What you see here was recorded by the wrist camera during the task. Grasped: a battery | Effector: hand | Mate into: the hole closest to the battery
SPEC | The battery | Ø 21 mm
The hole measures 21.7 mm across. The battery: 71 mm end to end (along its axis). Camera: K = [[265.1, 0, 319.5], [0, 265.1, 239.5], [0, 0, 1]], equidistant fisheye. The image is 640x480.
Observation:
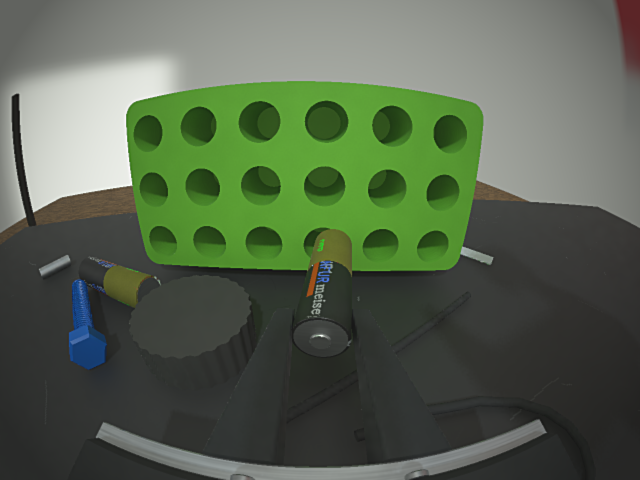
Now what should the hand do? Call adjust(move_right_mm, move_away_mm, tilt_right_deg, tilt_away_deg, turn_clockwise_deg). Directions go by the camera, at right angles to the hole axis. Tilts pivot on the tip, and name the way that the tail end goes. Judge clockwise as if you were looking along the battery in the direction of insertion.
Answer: adjust(-6.0, -0.3, 7, -1, 0)

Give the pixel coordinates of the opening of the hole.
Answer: x=322, y=245

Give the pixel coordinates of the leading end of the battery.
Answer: x=333, y=245

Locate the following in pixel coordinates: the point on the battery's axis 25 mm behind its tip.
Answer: x=330, y=269

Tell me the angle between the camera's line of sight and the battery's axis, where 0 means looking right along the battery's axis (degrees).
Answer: 27.7

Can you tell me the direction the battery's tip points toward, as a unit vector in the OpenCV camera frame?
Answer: [0.10, -0.44, 0.89]

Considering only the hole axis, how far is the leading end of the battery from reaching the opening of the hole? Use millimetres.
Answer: 1.3 mm

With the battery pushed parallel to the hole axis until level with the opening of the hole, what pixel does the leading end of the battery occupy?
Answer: x=333, y=244

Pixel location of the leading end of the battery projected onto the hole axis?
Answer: x=322, y=246
